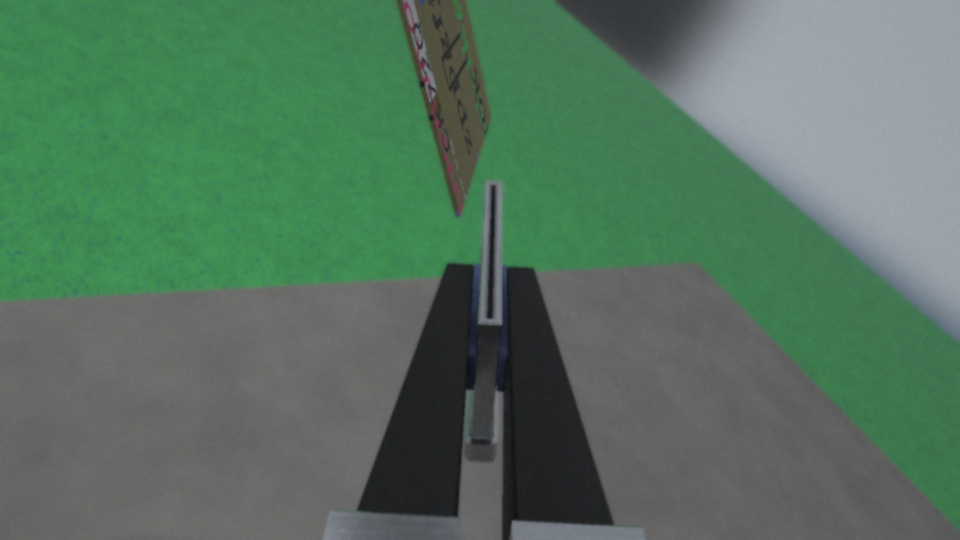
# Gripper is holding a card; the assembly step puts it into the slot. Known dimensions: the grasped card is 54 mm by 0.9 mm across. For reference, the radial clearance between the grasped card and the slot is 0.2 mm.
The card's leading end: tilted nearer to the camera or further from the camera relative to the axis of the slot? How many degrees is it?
5° nearer

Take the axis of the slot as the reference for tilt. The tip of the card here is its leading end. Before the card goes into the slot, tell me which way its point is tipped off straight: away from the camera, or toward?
Toward

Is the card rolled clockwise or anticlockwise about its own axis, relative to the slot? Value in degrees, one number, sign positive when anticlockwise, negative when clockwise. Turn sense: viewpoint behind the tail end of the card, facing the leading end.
-5

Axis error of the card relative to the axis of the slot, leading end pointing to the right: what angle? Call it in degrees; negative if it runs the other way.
+16

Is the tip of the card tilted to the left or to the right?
The tip is tilted to the right.
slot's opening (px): x=492, y=239
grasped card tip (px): x=476, y=159
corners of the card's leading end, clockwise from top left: x=487, y=120, x=491, y=119, x=461, y=213, x=457, y=214
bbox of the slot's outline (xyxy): [487, 185, 495, 313]
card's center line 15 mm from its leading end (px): x=460, y=89
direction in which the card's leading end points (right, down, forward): [0.22, 0.83, 0.51]
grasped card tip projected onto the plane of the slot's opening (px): x=473, y=238
